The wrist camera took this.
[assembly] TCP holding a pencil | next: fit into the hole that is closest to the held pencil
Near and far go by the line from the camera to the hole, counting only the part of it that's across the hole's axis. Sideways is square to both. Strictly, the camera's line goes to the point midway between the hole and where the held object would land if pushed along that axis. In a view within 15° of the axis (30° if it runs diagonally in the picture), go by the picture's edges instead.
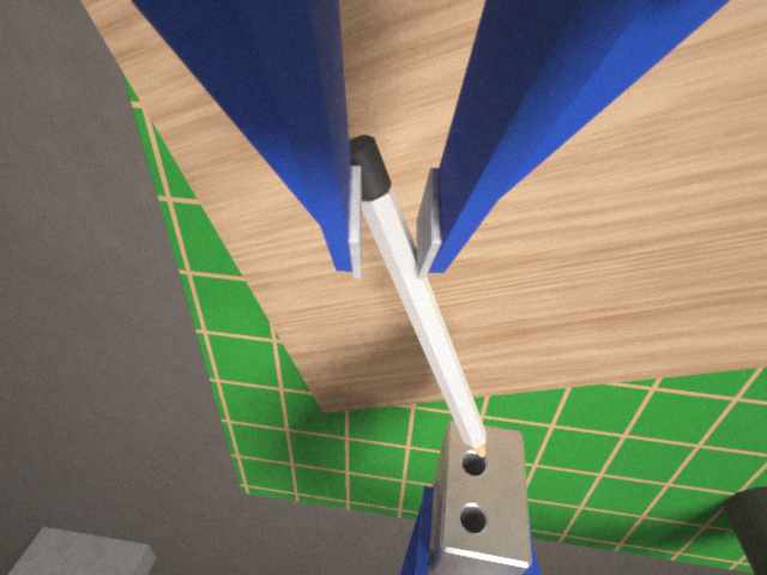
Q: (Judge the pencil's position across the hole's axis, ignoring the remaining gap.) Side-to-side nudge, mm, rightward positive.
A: -2.9 mm
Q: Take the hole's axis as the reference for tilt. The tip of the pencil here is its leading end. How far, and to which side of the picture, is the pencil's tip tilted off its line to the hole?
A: 23° to the right
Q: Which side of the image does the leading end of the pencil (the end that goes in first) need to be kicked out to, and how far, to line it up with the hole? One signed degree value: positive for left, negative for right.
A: 23°
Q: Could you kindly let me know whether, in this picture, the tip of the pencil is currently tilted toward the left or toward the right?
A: The tip is tilted toward the right.
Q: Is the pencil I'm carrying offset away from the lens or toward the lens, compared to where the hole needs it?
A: It's offset toward the lens.
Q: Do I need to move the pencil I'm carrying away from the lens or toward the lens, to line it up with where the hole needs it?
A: I need to move it away from the lens.
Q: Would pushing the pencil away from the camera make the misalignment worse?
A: No
